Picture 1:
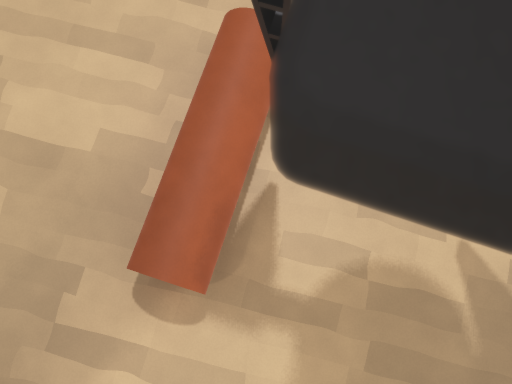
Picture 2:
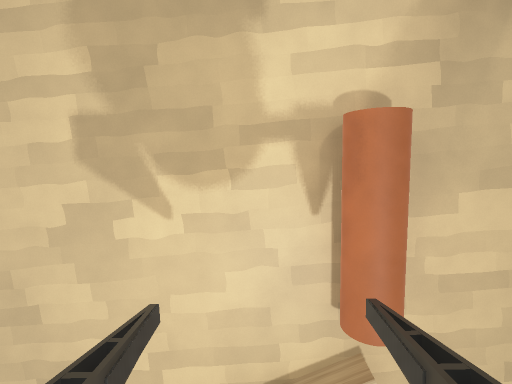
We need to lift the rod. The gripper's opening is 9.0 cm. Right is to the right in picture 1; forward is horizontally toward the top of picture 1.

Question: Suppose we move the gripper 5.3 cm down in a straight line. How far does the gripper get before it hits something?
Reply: All the way
